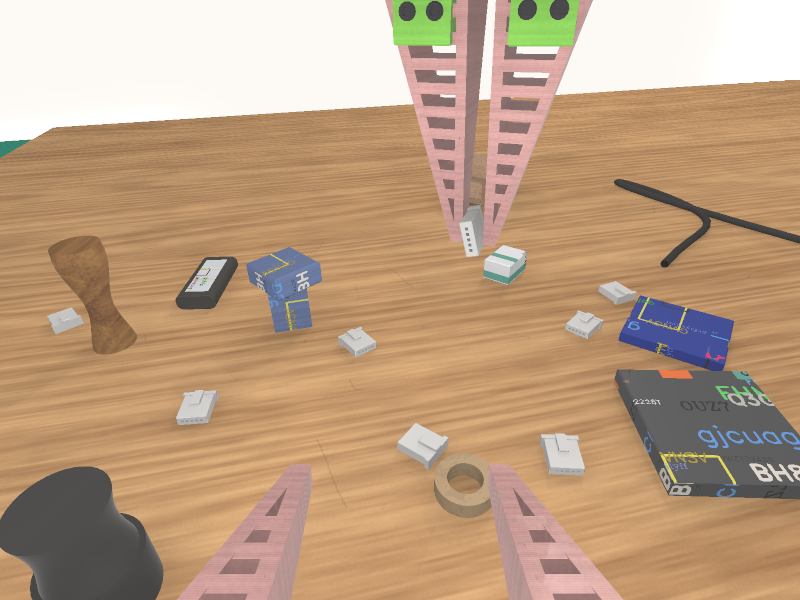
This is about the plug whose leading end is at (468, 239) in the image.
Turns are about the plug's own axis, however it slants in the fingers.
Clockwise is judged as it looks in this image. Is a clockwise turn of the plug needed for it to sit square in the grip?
Yes
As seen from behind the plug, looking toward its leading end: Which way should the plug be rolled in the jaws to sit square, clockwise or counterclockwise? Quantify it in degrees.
15° counterclockwise
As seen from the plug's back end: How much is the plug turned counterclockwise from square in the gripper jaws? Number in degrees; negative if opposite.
-15
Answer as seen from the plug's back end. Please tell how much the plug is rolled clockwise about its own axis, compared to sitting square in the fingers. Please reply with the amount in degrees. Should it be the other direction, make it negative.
15
